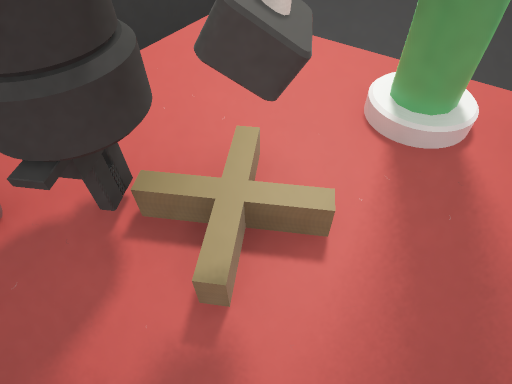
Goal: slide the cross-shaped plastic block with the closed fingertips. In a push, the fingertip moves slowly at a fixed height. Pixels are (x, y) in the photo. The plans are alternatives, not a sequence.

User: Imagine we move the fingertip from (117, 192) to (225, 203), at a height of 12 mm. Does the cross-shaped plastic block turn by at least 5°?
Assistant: No.

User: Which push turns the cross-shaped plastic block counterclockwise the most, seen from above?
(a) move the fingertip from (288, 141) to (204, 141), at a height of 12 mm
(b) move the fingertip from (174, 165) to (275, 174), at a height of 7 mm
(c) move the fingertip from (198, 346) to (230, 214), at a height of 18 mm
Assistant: (a)

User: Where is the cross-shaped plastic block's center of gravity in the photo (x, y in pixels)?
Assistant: (233, 203)

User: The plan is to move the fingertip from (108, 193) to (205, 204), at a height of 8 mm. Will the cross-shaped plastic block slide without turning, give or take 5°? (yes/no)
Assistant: yes

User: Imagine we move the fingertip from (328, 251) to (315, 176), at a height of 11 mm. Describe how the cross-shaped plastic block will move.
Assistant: It slides, and turns counterclockwise by about 40° (seen from above).

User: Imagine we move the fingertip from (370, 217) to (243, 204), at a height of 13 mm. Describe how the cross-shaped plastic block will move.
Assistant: It slides along with almost no turn.
